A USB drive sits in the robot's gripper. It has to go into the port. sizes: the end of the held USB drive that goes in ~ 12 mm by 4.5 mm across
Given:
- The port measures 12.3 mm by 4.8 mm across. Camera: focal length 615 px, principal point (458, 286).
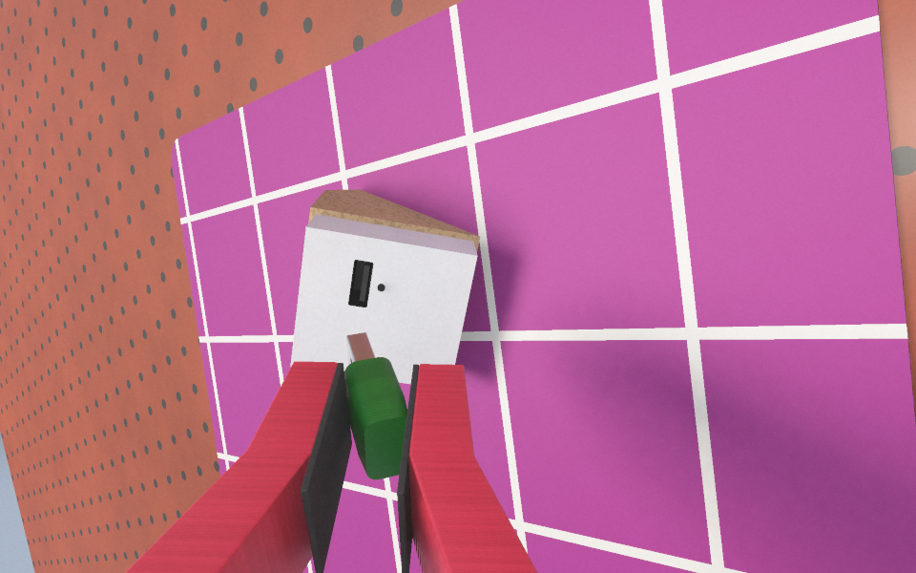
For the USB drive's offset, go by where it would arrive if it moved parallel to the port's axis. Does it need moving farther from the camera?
No.

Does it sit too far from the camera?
Yes.

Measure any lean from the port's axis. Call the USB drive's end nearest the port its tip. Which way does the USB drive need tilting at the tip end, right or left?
Right

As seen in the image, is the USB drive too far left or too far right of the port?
Too far right

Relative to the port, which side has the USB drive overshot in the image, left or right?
Right

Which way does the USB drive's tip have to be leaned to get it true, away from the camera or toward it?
Away

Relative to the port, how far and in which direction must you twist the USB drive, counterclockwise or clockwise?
Twist it 11° clockwise.

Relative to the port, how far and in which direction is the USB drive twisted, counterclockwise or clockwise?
It's twisted 11° counterclockwise.

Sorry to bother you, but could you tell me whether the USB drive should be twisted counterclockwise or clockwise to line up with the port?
Clockwise
